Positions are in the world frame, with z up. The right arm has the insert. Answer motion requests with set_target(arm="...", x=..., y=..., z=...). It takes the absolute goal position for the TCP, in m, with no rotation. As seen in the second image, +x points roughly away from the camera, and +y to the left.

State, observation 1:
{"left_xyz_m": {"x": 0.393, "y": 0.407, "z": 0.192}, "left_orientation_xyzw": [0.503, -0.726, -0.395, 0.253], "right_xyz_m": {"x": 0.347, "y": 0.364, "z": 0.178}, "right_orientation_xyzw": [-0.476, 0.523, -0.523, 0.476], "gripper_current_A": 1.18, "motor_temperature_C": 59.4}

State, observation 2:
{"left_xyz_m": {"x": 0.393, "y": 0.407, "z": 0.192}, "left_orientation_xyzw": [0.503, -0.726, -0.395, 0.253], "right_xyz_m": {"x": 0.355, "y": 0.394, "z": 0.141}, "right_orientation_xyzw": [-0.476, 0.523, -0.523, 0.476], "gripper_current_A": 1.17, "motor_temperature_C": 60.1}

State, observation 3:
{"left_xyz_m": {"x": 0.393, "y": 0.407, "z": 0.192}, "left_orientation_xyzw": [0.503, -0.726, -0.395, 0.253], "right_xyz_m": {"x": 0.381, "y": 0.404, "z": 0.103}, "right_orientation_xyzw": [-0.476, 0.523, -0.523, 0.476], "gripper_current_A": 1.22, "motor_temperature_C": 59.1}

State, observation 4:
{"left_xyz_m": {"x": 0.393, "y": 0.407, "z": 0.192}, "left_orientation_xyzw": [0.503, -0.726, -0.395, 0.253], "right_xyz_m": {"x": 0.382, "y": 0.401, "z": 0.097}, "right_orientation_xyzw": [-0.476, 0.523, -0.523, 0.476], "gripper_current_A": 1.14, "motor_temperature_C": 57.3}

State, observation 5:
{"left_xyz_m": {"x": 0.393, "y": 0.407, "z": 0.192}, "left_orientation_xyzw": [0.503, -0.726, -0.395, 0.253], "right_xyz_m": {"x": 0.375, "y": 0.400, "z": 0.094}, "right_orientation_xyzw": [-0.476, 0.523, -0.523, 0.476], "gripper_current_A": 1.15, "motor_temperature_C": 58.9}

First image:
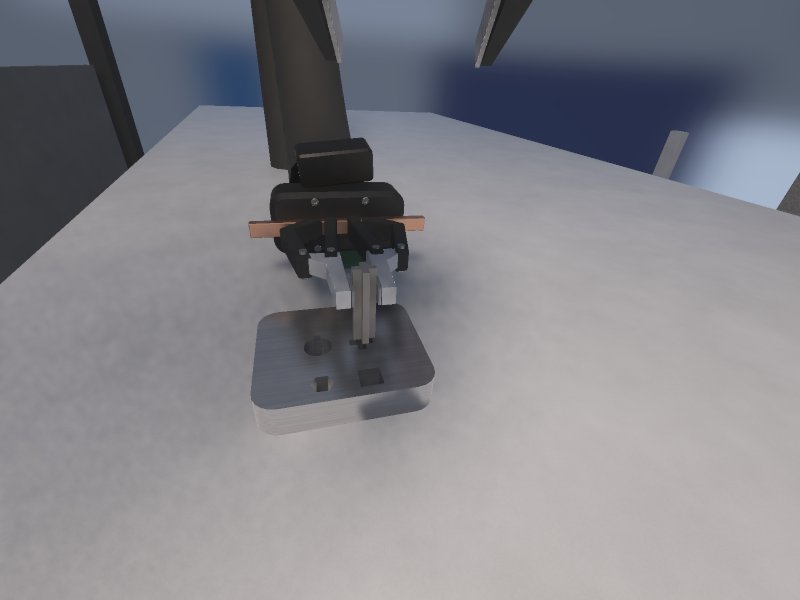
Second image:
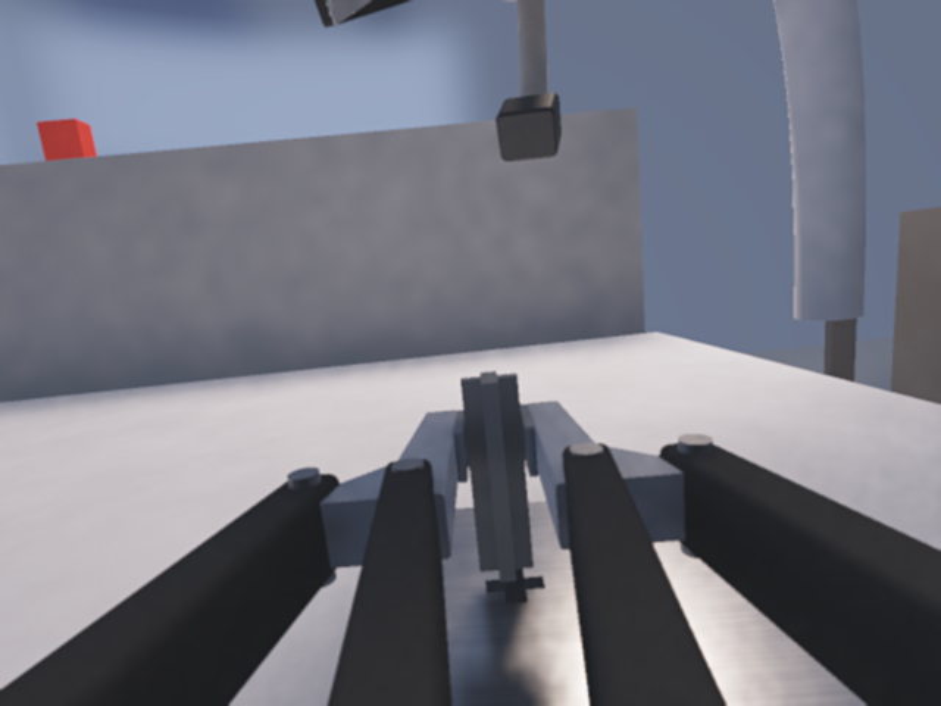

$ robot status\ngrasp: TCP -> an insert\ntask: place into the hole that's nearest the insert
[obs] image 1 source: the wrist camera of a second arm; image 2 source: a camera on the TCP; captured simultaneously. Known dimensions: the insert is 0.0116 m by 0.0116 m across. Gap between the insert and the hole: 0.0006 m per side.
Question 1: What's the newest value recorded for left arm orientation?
[0.503, -0.726, -0.395, 0.253]
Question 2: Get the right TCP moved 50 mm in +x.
set_target(arm="right", x=0.425, y=0.400, z=0.094)
